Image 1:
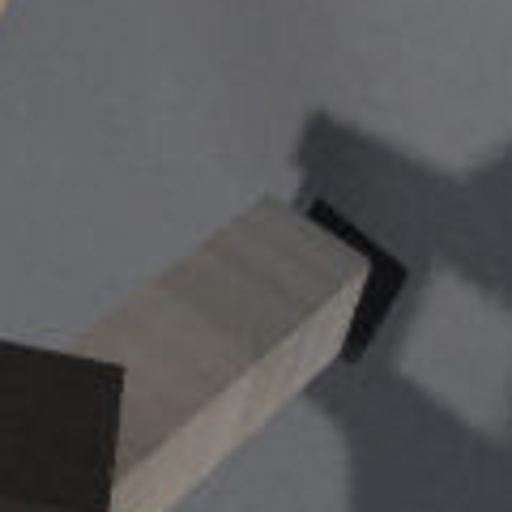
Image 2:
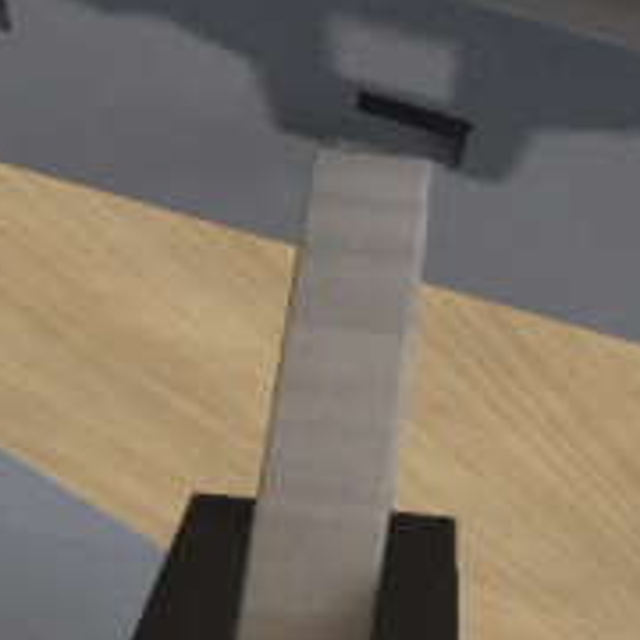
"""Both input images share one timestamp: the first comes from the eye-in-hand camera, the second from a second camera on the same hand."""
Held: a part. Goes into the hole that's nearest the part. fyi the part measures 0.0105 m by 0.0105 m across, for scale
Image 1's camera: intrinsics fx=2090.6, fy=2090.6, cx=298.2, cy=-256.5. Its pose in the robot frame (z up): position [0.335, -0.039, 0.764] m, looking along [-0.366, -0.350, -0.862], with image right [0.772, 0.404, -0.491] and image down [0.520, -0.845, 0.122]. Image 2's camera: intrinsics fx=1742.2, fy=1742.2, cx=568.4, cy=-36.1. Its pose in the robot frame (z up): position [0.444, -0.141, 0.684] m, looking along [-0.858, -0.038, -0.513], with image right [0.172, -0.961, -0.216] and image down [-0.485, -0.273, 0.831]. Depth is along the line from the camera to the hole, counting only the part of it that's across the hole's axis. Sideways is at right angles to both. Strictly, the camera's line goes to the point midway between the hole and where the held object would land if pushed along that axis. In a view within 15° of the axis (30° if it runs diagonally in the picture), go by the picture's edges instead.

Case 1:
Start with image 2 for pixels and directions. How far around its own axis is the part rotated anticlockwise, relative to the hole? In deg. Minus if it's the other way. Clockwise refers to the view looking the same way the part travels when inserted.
6
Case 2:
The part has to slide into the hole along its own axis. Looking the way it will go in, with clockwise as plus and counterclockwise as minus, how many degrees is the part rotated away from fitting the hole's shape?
-6°
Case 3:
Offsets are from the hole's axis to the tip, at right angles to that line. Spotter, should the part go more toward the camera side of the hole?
Yes
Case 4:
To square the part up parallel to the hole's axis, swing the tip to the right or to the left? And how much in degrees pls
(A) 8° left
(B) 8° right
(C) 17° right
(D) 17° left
B
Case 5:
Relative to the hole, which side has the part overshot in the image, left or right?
Left
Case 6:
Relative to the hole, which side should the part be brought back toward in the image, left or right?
Right
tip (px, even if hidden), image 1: (306, 271)
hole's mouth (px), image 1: (331, 279)
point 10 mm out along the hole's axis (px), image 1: (271, 322)
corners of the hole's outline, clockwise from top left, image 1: (309, 189), (411, 271), (353, 369), (254, 286)
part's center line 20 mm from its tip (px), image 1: (159, 392)
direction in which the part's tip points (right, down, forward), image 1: [0.54, -0.24, 0.80]
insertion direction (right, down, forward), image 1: [0.49, -0.12, 0.86]
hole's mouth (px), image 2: (408, 130)
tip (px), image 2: (374, 170)
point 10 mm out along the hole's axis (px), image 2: (378, 229)
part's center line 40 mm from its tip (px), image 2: (307, 634)
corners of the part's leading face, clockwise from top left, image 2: (321, 144), (424, 155), (423, 194), (325, 184)
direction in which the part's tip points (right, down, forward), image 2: [0.07, -0.86, 0.50]
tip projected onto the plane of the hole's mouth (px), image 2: (386, 128)
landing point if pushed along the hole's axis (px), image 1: (331, 253)
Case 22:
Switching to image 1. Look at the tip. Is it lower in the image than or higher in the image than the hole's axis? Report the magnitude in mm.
higher, 1.7 mm
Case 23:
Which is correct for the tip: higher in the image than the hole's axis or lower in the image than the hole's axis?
higher
